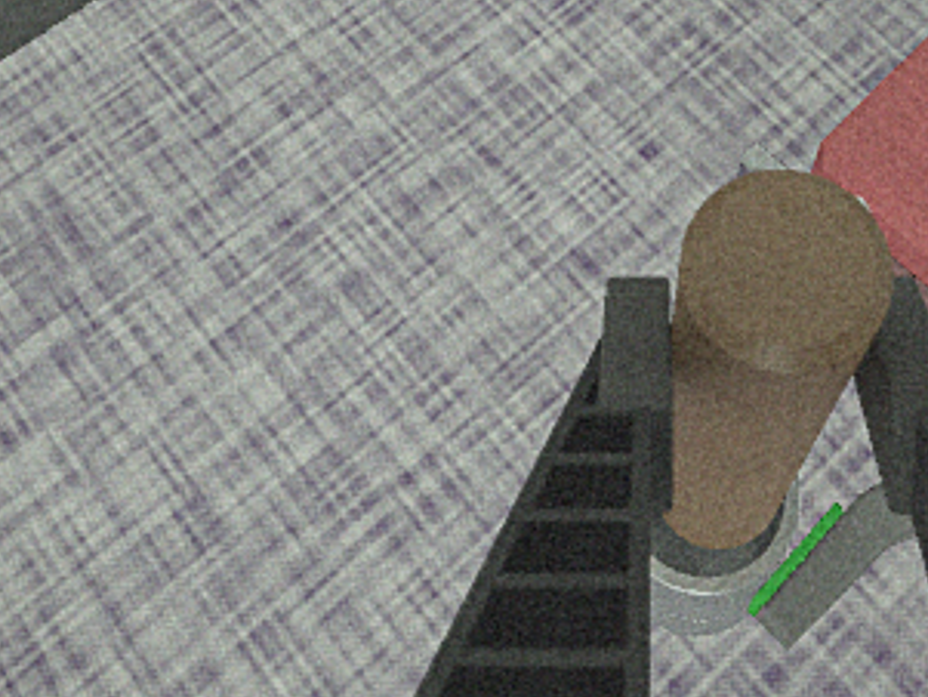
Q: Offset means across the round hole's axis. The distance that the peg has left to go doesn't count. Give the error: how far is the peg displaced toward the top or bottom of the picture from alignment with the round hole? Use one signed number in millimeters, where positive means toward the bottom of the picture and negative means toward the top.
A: -1 mm

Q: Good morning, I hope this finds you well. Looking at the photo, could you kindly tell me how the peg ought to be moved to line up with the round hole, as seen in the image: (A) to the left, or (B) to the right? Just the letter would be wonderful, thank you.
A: A
